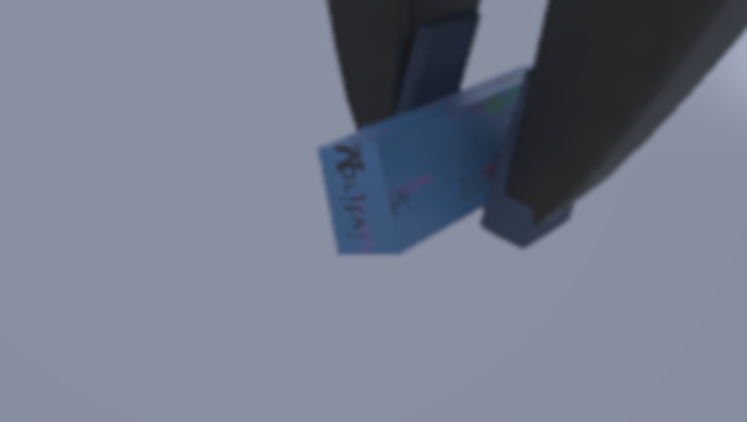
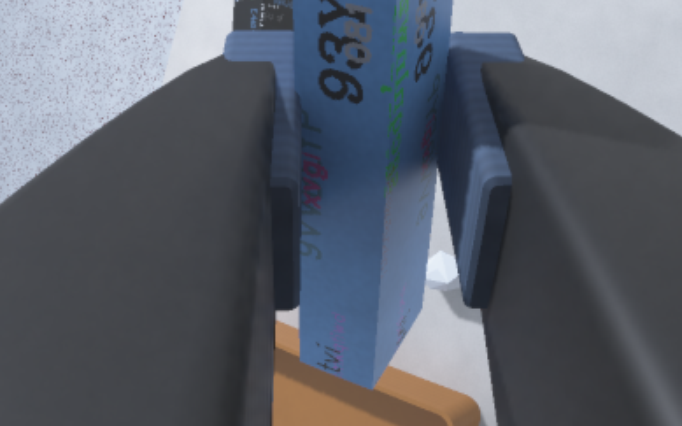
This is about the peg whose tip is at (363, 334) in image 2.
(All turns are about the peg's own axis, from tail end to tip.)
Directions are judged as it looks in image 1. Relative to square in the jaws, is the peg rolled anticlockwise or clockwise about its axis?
Anticlockwise
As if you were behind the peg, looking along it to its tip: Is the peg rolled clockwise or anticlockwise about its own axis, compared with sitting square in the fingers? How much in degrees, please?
Clockwise, 28 degrees
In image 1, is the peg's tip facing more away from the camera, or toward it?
Toward
